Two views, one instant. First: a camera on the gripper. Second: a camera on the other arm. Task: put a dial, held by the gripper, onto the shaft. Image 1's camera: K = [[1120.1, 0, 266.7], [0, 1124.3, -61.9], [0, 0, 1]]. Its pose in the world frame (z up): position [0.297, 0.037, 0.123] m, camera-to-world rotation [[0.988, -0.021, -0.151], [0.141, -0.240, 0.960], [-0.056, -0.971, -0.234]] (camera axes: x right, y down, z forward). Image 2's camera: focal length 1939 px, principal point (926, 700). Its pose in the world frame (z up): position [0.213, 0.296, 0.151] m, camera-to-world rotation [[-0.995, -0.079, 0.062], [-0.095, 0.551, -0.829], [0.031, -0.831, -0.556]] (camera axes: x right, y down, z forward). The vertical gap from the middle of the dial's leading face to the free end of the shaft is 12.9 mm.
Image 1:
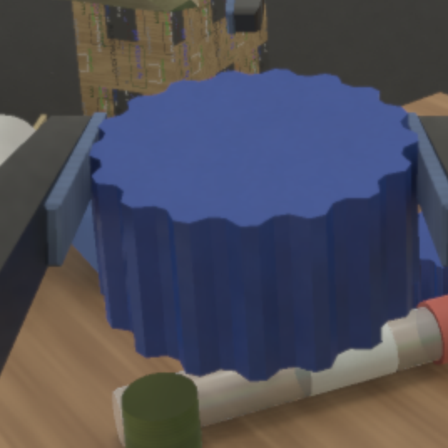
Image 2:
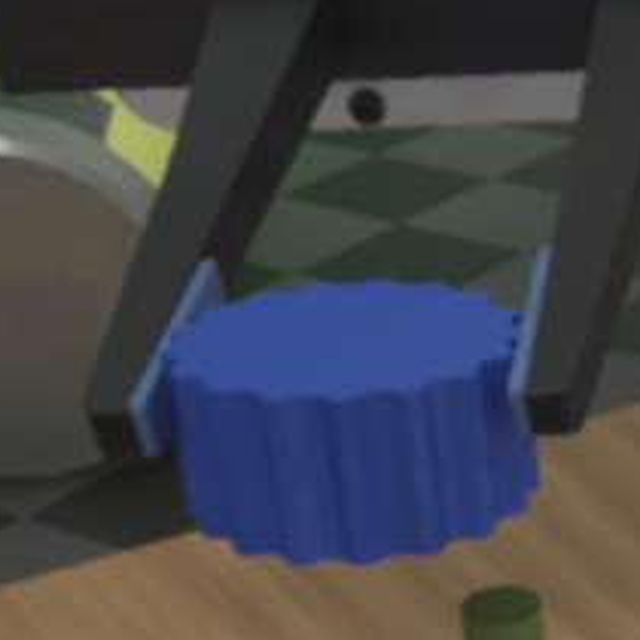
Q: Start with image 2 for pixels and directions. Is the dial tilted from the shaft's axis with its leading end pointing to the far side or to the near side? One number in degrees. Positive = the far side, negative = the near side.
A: -4
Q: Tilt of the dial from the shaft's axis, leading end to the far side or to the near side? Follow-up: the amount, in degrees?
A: near side, 4 deg
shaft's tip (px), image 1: (159, 395)
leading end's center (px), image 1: (259, 274)
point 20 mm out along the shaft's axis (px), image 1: (143, 219)
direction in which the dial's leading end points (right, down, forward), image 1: [0.05, 0.95, 0.30]
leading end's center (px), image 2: (368, 492)
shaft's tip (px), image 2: (501, 605)
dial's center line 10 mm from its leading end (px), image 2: (354, 393)
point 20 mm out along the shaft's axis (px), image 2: (481, 422)
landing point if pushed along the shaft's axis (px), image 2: (385, 608)
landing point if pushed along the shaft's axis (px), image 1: (267, 386)
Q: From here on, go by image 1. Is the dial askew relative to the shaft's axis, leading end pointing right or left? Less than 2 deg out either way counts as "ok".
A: ok
